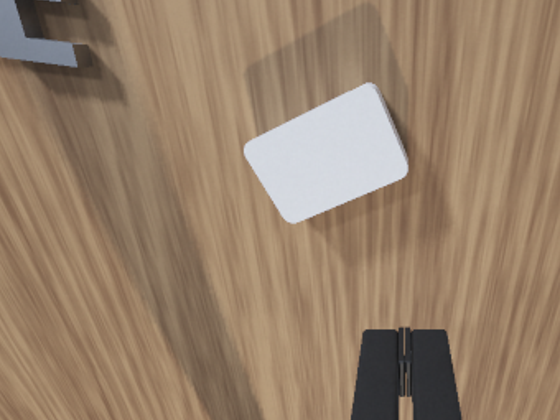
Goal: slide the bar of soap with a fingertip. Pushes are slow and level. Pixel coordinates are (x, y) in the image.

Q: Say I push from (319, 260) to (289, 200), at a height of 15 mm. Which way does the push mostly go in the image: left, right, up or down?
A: up

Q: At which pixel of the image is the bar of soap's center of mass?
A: (329, 155)

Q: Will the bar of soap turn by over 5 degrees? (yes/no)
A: yes
